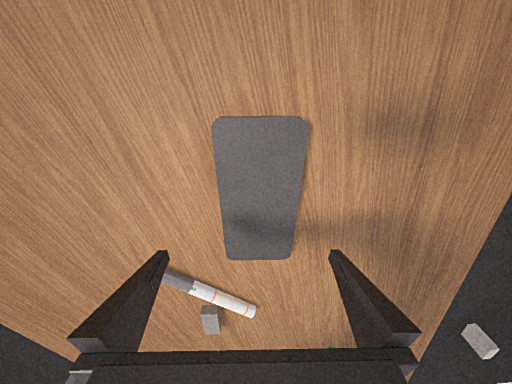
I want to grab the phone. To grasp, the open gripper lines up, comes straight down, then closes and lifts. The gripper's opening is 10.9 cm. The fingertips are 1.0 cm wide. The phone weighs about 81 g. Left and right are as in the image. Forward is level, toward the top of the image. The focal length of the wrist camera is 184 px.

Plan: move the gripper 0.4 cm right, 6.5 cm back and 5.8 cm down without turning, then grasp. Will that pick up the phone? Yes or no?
Yes

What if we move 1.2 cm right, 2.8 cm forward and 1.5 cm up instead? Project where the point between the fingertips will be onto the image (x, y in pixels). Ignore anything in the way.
[272, 240]

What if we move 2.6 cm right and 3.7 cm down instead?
[280, 219]

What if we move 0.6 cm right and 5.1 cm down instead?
[256, 210]

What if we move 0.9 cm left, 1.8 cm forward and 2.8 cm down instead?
[237, 209]

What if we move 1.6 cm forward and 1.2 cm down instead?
[249, 224]

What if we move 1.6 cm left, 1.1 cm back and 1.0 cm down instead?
[228, 253]

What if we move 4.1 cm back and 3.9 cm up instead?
[250, 351]
